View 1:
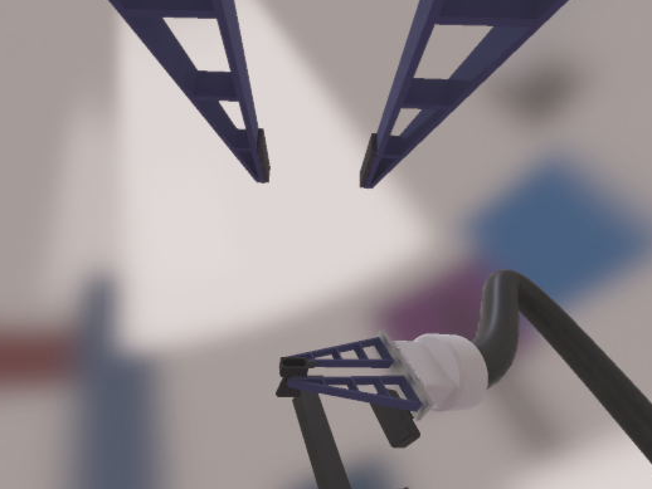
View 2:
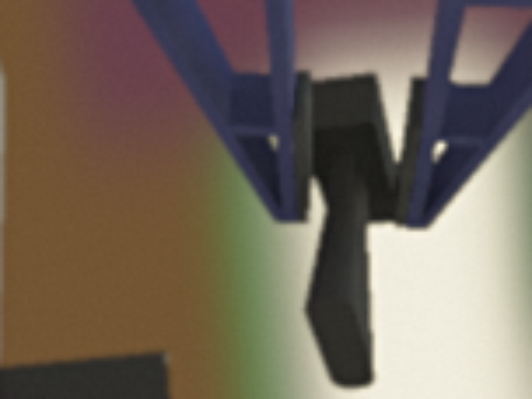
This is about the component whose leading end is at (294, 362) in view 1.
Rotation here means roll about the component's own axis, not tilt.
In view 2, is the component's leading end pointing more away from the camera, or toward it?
away
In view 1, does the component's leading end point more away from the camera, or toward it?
toward
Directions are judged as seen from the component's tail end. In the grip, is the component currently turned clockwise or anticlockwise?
anticlockwise
